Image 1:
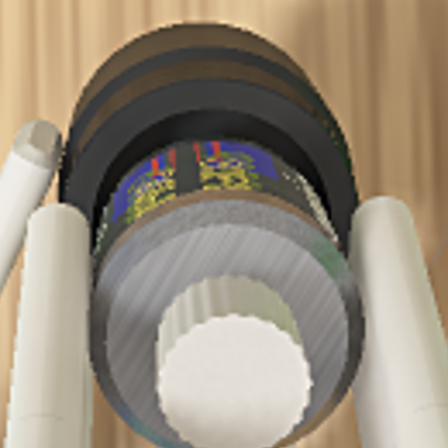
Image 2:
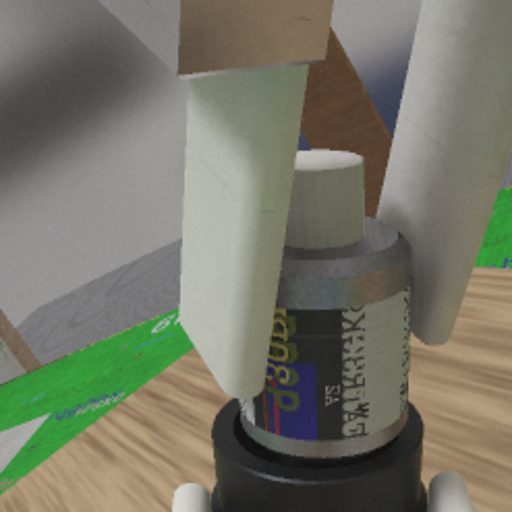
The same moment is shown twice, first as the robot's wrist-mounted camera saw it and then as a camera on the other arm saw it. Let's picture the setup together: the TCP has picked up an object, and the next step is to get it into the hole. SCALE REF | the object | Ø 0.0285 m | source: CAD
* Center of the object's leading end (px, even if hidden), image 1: (212, 245)
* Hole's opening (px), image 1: (212, 226)
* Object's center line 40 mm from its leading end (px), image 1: (230, 363)
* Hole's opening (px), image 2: (317, 422)
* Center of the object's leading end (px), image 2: (324, 422)
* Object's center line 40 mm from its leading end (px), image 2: (317, 197)
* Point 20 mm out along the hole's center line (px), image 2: (314, 317)
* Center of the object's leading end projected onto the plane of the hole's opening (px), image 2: (324, 427)
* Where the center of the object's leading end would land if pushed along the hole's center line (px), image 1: (212, 243)
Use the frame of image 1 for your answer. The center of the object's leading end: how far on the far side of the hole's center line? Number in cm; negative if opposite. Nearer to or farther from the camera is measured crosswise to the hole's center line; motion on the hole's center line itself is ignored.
0.22
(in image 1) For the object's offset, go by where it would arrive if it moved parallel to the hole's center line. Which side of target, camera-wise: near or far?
Far.
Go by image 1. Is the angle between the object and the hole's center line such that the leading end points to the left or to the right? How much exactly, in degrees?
0°
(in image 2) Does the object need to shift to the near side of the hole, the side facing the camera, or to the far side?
far
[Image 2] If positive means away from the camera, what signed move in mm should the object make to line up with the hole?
+1.9 mm
